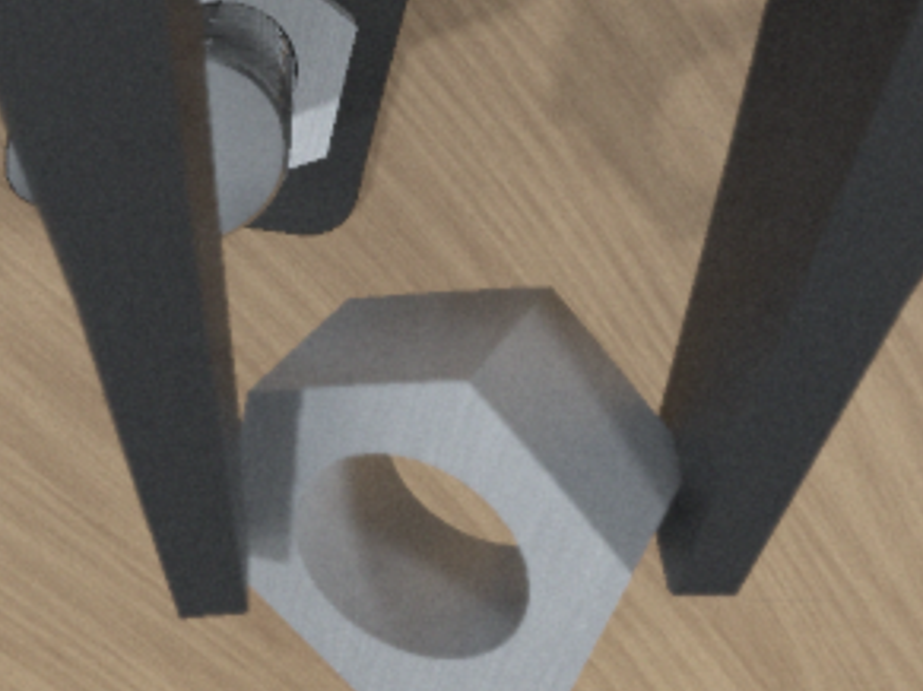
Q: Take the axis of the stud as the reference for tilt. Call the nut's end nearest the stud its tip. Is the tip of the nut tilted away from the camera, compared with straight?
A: No

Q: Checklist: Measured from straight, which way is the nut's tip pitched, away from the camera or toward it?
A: The tip is pitched 7° toward the camera.

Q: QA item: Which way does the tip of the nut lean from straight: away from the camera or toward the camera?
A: The tip leans 7° toward the camera.

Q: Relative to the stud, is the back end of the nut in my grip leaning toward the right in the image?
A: No

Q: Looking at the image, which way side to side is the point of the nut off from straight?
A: Right

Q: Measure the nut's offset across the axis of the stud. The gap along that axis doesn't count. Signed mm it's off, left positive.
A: -29.7 mm

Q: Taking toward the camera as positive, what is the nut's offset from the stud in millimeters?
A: -31.5 mm

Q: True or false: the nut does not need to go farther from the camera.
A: True

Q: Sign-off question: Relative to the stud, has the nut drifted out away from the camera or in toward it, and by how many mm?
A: Out away from the camera, 31.5 mm
